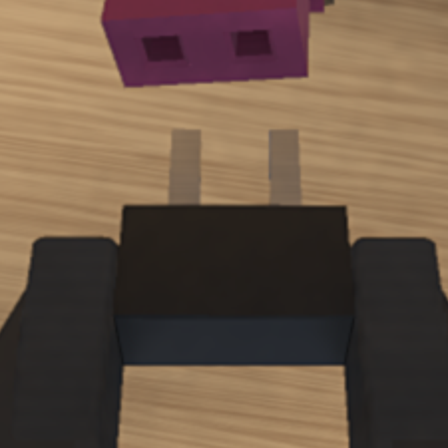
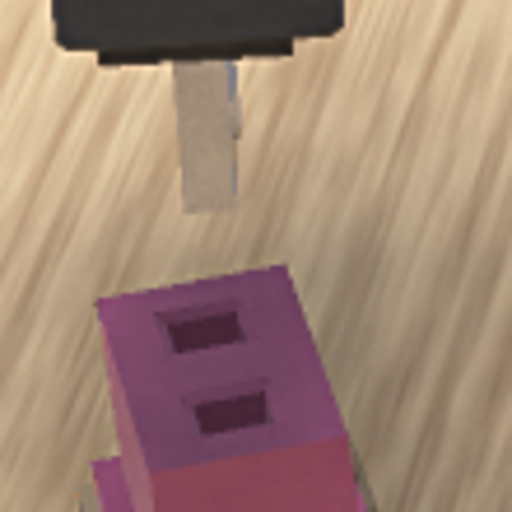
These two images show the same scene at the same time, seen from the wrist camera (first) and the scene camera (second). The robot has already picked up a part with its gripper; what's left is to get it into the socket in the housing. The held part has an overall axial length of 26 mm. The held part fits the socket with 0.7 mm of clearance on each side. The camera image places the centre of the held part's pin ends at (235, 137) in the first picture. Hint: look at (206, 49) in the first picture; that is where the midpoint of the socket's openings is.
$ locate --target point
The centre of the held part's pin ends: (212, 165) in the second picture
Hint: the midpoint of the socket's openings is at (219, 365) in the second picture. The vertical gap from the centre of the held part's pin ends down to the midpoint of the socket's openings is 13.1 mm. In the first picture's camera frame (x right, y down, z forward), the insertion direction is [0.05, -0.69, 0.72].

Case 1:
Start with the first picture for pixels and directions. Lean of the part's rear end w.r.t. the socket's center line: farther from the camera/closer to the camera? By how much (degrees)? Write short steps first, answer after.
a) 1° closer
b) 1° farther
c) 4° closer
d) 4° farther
If it were straight, the part would be seen about 53° from end-on
It's seen about 57° from end-on
Its rear end leans 57 - 53 = 4° farther from the camera, so its tip points closer to the camera
Answer: d

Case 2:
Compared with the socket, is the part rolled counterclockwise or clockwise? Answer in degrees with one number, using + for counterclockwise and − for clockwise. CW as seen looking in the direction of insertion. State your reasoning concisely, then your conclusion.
Across its tip, its midline runs from (172, 137) to (297, 137)
Matched to the socket, that would run from (173, 142) to (297, 131)
So it's rolled about 10° clockwise
Answer: -10

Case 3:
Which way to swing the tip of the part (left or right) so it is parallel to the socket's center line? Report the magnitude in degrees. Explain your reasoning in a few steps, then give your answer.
Tip at (235, 137)
20 mm back along its center line: (234, 289)
If it were straight, that would be at (223, 284)
The difference has a component of 11.4 px right
At about 9.01 px/mm, that's 11.4 / 9.01 = 1.3 mm
Its rear end leans asin(1.3 / 20) = 4° that way, so its tip points left
Answer: 4° right
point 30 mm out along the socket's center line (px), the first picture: (183, 251)
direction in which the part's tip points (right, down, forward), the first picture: [0.00, -0.73, 0.68]
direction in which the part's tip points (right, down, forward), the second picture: [0.08, 0.90, 0.43]
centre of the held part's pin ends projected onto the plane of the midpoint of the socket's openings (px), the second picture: (236, 331)
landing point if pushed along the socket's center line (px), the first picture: (241, 57)
